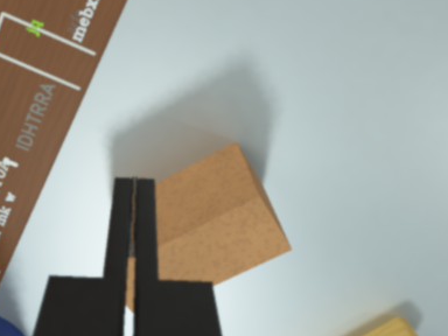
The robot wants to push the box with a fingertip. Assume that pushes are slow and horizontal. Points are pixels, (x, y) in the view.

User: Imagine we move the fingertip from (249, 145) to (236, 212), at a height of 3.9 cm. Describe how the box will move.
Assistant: It slides, and turns clockwise by about 25° (seen from above).
